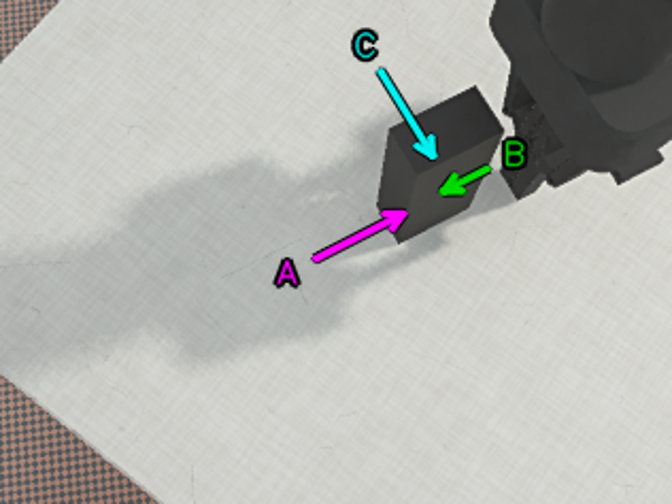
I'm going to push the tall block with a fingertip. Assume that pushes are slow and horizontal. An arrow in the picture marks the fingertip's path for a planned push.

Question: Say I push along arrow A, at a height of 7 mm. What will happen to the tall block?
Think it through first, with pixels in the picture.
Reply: The push goes from (315, 258) to (403, 213).
In the picture, it goes mostly right.
The center of mass is at (433, 172). Projected to the push's height, it's at (423, 203).
The push's line passes through the center of mass.
Pushing right, through the center of mass, slides it with almost no turn.
Answer: It slides along with almost no turn.
